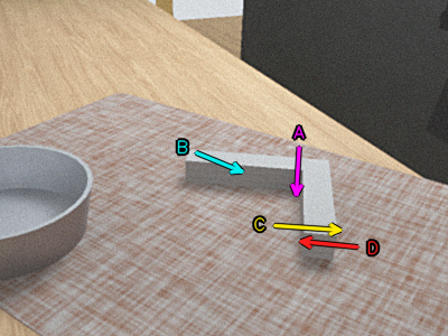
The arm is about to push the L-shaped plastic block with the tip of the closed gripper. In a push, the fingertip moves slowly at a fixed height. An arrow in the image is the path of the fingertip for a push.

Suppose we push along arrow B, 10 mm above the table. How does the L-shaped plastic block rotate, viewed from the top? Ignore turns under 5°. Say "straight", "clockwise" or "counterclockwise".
counterclockwise
